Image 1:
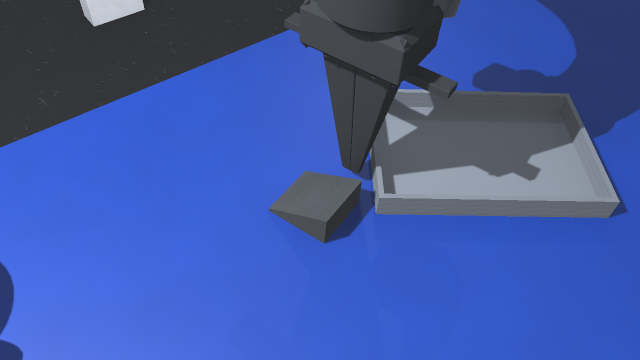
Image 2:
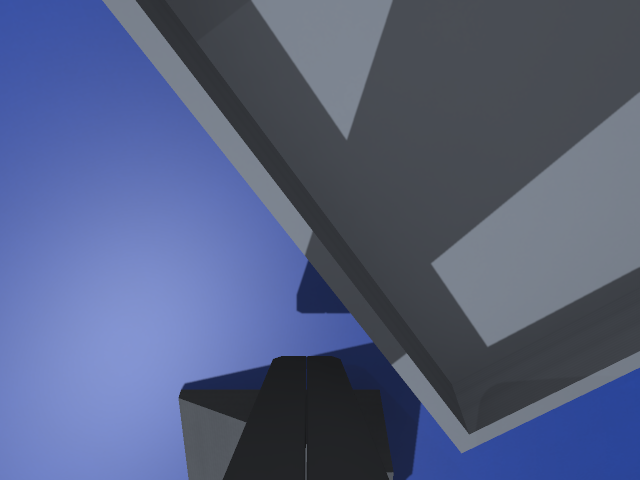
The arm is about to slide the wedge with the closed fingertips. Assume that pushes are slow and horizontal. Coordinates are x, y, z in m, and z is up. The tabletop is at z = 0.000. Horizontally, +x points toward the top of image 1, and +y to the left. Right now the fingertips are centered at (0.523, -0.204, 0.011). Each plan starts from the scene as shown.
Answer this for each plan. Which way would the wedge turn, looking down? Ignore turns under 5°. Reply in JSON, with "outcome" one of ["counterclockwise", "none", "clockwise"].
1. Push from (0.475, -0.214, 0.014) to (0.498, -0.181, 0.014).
{"outcome": "counterclockwise"}
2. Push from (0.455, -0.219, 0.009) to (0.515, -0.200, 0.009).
{"outcome": "counterclockwise"}
